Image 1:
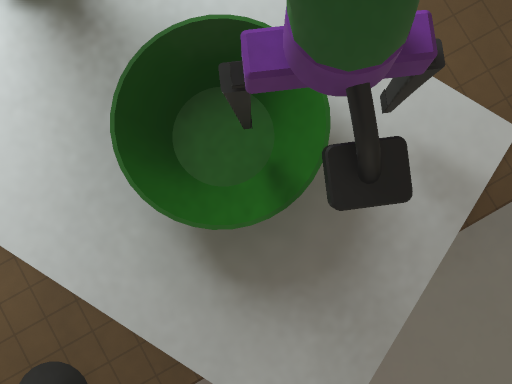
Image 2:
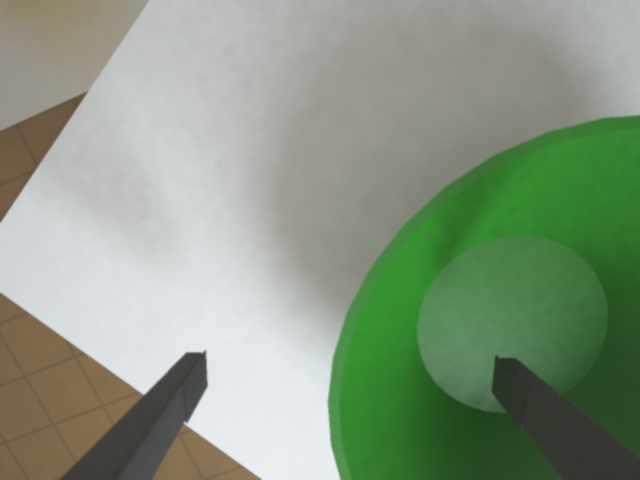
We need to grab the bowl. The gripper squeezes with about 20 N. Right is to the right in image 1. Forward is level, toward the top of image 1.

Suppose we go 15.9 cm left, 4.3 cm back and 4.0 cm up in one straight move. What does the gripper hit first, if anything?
The bowl
